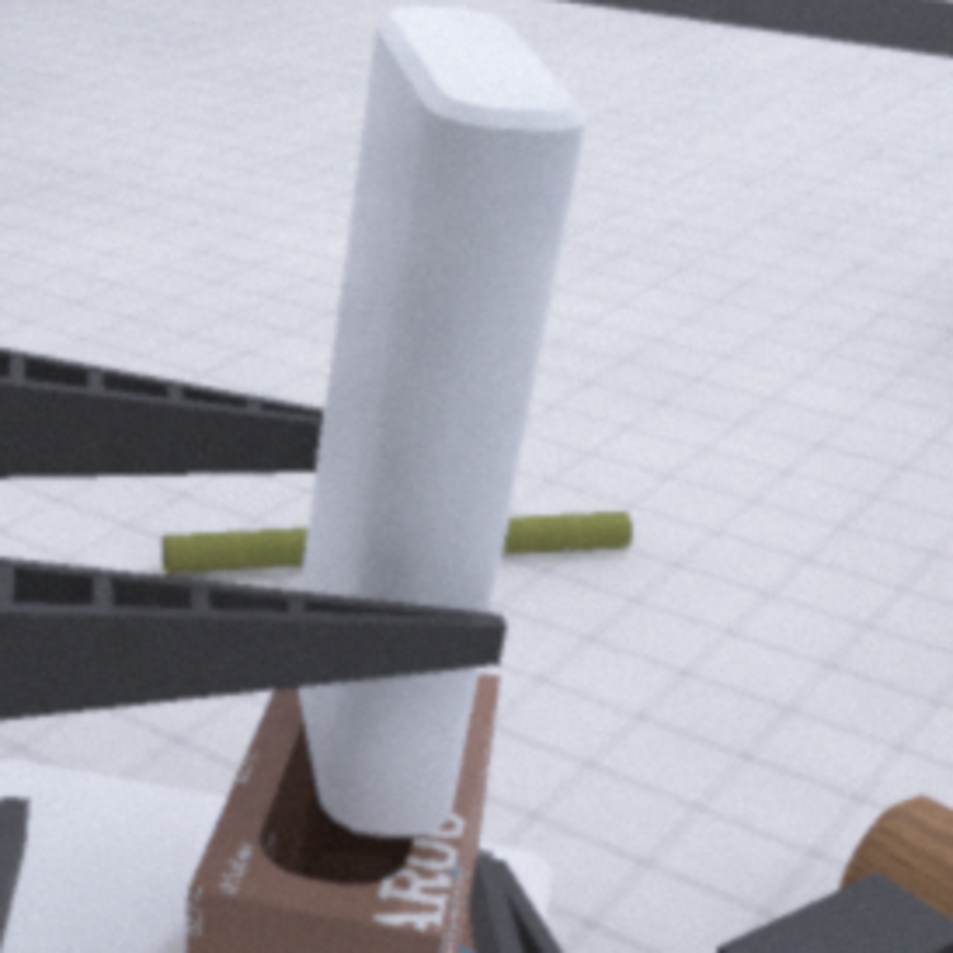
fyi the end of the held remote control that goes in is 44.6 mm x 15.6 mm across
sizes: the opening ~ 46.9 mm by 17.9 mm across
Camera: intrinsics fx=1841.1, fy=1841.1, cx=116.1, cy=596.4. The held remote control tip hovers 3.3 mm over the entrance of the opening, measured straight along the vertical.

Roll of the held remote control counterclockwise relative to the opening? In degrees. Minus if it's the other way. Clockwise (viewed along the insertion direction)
18
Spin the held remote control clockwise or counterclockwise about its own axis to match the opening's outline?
Clockwise
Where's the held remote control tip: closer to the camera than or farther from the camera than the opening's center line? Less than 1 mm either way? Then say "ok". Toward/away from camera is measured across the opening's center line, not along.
Farther
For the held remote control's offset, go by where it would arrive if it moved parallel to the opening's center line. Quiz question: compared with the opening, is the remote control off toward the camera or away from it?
Away from it
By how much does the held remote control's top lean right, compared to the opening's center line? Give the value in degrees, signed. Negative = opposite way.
4
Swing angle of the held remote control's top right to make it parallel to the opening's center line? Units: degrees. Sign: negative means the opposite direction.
-4
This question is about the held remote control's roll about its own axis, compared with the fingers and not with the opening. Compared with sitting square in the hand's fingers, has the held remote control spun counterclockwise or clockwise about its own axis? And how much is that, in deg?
0 degrees
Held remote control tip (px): (364, 735)
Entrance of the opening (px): (358, 771)
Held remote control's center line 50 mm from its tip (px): (424, 370)
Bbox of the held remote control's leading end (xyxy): [303, 648, 433, 836]
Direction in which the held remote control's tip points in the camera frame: [-0.07, 0.86, 0.50]
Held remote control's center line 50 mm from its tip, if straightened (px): (396, 366)
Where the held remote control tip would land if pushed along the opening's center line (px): (362, 756)
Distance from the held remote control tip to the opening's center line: 3.5 mm
